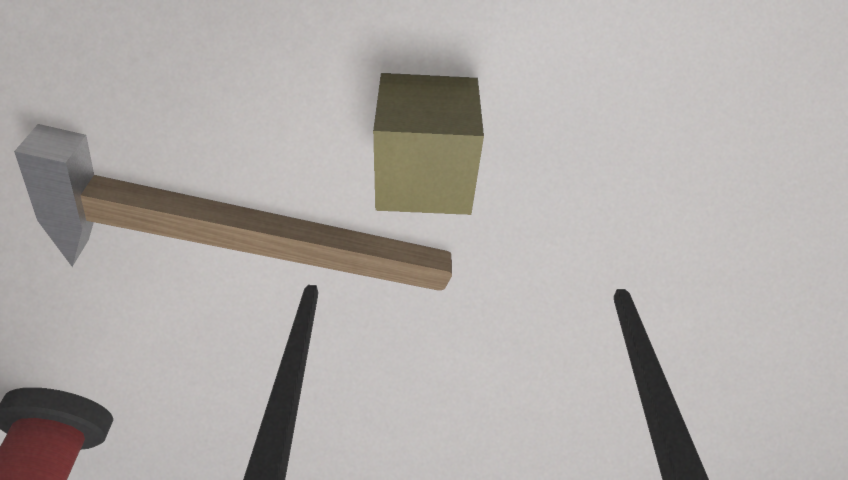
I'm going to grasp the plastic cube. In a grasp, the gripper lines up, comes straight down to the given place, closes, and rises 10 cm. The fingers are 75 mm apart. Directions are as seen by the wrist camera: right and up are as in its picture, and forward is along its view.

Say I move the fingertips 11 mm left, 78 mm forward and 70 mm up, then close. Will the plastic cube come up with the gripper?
No.

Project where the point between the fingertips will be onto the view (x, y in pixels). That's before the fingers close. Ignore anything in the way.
(423, 97)

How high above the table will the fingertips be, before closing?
22 mm
